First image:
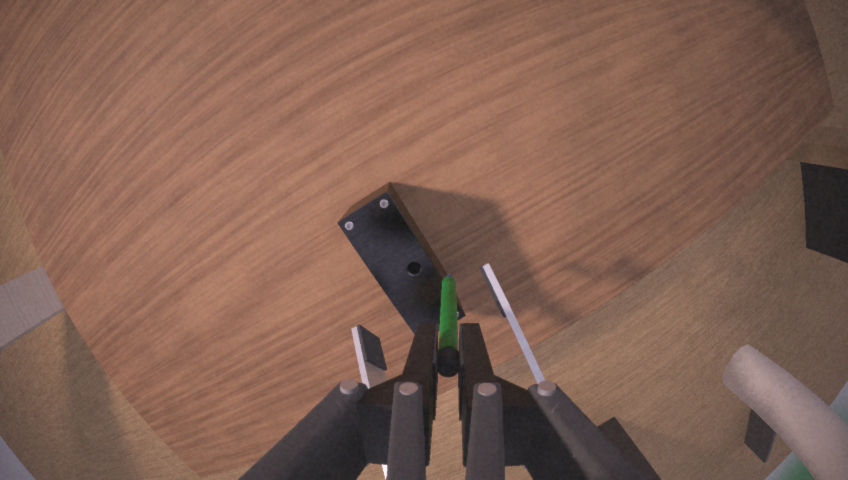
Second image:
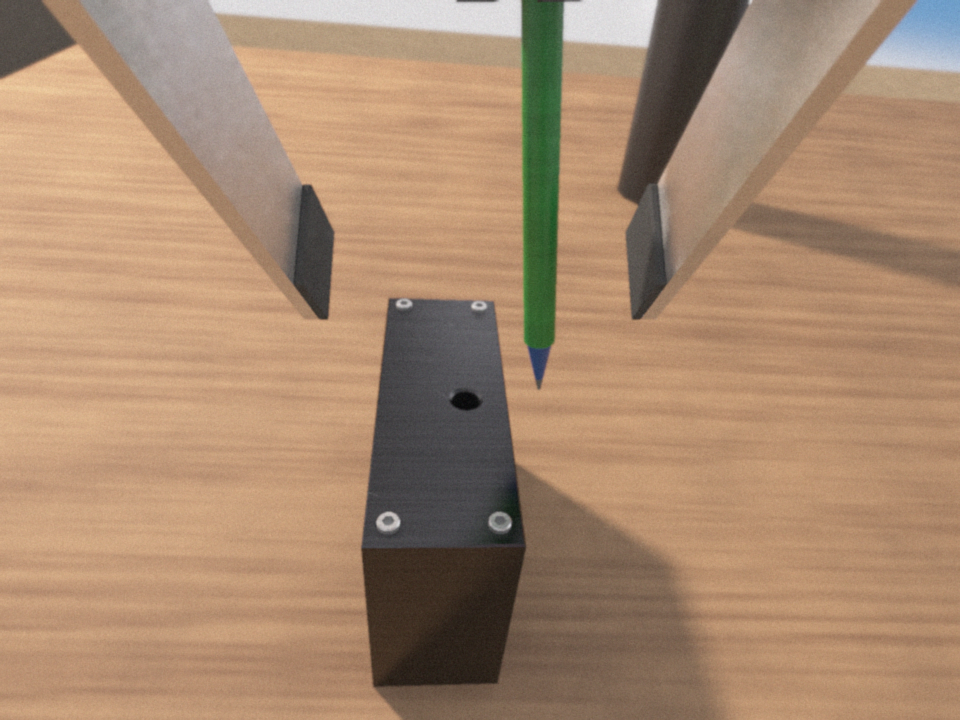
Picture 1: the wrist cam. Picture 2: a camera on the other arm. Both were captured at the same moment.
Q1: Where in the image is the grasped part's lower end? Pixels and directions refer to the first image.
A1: (449, 273)
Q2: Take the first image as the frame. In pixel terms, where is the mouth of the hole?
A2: (414, 268)
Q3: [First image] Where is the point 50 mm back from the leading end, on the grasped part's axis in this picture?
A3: (448, 309)
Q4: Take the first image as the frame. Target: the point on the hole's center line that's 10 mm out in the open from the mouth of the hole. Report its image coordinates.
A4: (414, 274)
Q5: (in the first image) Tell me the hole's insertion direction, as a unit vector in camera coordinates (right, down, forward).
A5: [-0.07, -0.24, 0.97]
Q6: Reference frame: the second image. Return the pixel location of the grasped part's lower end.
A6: (538, 389)
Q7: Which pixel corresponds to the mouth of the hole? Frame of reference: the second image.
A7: (465, 398)
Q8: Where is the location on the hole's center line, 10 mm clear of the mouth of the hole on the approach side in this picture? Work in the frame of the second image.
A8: (468, 371)
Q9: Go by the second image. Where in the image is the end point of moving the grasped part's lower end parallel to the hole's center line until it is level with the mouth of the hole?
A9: (532, 424)
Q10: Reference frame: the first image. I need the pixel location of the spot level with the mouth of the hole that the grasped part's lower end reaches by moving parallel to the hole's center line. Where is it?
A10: (446, 267)
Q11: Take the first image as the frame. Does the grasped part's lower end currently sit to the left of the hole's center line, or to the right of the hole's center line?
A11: Right
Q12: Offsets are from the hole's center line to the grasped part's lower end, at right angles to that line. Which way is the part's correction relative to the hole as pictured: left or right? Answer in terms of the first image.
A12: Left
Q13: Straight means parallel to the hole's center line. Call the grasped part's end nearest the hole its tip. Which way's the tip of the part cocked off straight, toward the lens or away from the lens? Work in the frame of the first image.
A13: Away
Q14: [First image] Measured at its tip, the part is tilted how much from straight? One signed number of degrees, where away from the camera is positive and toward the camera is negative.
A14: +2.3°
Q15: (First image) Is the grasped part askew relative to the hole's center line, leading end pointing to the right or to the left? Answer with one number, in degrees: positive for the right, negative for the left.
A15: 7.7
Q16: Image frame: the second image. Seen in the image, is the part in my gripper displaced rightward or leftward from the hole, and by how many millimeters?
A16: Rightward, 19 mm
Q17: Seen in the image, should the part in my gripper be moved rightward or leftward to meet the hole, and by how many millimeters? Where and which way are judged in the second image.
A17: Leftward, 19 mm
